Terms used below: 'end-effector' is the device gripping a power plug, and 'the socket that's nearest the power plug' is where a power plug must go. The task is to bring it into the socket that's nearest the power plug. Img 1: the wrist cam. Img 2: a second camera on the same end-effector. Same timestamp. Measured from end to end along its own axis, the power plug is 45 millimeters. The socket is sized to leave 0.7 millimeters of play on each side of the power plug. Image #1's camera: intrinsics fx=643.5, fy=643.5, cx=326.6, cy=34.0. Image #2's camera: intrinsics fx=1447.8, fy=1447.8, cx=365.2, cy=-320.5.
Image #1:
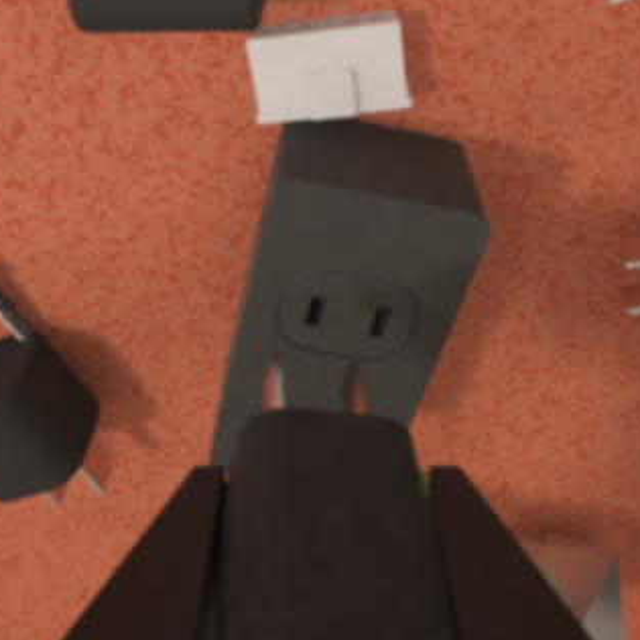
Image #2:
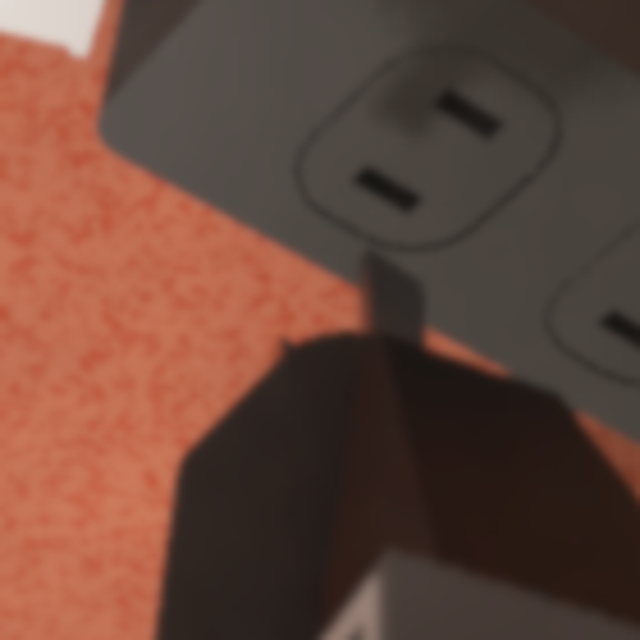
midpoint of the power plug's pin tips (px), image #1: (311, 369)
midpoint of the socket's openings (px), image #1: (347, 317)
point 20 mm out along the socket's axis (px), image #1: (350, 416)
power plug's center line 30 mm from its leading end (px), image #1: (326, 579)
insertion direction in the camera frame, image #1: [0.01, -0.40, 0.91]
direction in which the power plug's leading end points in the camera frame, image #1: [-0.09, -0.35, 0.93]
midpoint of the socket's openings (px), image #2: (427, 152)
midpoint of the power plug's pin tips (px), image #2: (346, 310)
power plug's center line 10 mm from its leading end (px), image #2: (346, 399)
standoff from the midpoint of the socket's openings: 16.2 mm
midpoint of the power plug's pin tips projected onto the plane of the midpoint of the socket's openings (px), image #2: (346, 177)
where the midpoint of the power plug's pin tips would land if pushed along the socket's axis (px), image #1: (313, 293)
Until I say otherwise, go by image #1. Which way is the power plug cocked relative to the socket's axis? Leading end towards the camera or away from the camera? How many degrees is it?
away, 3 degrees
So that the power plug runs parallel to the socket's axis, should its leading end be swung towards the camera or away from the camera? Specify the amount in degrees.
towards, 3 degrees
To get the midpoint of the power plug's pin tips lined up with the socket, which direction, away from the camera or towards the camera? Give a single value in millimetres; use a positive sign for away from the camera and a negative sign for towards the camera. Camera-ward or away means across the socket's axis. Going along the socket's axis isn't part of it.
6.0
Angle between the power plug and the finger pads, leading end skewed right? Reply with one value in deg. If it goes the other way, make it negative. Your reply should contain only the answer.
-5
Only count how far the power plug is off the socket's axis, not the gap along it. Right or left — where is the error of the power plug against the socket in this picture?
Left
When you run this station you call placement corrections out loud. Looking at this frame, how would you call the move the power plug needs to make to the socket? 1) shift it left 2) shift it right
2
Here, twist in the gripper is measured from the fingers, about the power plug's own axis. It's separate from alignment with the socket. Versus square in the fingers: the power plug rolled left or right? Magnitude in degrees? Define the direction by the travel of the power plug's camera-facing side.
right, 13 degrees
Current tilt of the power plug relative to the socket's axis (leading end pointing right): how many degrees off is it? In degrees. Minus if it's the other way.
-5
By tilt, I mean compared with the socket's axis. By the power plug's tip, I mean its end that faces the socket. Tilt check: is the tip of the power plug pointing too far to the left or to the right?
left
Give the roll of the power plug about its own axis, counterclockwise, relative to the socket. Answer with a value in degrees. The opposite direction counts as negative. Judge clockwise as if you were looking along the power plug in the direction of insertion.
-1
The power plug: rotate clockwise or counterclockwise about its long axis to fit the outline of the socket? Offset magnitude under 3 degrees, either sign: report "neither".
neither
